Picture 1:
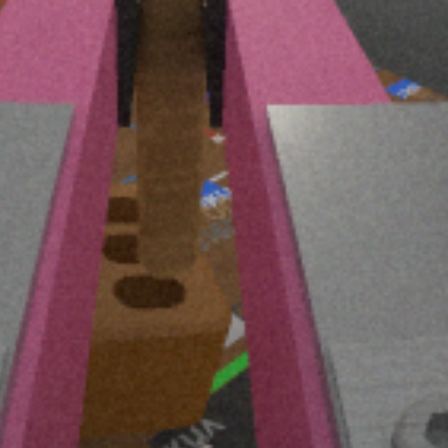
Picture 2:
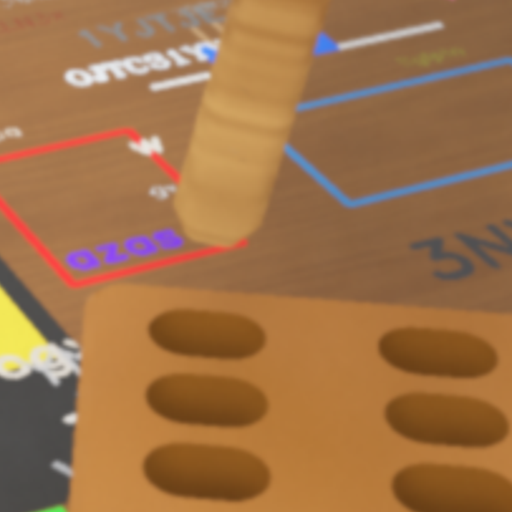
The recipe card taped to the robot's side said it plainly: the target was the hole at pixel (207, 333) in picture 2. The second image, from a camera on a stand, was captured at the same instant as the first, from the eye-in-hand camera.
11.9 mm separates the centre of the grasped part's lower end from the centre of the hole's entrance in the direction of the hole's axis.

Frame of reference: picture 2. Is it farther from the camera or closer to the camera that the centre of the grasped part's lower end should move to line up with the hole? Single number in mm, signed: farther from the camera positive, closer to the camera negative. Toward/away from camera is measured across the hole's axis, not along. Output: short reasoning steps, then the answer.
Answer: Picture 2: bottom at (210, 235), hole at (207, 333)
Picture 1: bottom at (169, 270), hole at (150, 291)
Let g be the gap along the axis, d the offset away from picture 2's camera, and s the offset to the right in picture 2
s ≈ -0.9 mm
In picture 2 it looks 13.6 mm out along the axis: 0.82 g + 0.58 d = 13.6
In picture 1 it looks 5.0 mm out along the axis: 0.75 g - 0.63 d - 0.21 s = 5.0
Solving: g = 11.9 mm, d = 6.6 mm
Answer: -6.6
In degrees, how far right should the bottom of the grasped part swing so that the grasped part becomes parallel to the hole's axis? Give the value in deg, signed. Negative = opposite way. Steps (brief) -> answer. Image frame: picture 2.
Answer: Bottom at (210, 235)
30 mm back along its center line: (264, 52)
If it were straight, that would be at (230, 45)
The difference has a component of 34.6 px right
At about 7.64 px/mm, that's 34.6 / 7.64 = 4.5 mm
Its top leans asin(4.5 / 30) = 9° that way, so its bottom points left
Answer: 9
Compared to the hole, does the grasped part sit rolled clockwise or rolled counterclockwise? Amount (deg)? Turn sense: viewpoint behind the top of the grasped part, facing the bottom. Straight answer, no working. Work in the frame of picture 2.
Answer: 3° clockwise
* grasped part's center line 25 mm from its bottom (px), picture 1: (170, 170)
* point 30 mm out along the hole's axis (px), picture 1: (171, 180)
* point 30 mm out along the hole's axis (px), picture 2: (227, 149)
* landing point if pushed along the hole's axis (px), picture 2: (203, 306)
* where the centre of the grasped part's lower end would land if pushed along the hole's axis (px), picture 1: (160, 311)
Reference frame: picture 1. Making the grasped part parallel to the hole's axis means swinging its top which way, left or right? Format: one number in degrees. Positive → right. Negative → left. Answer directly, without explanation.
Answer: 8
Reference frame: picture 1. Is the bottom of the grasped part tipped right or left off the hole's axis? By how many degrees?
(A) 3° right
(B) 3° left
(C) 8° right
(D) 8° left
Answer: C
